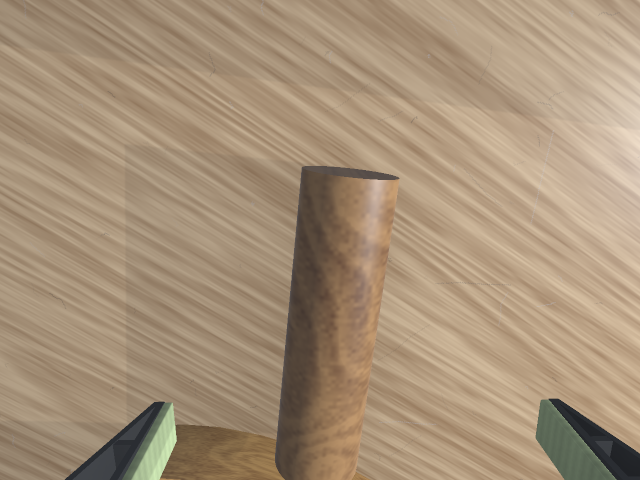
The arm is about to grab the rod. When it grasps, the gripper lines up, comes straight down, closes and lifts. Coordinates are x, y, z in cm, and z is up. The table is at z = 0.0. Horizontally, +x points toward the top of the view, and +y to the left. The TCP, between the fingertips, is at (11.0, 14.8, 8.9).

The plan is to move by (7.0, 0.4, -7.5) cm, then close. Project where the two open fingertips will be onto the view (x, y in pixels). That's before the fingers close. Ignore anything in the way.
(210, 144) and (457, 142)

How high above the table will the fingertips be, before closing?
1.5 cm

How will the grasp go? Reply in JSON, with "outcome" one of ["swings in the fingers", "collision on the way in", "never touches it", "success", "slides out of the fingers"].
{"outcome": "never touches it"}
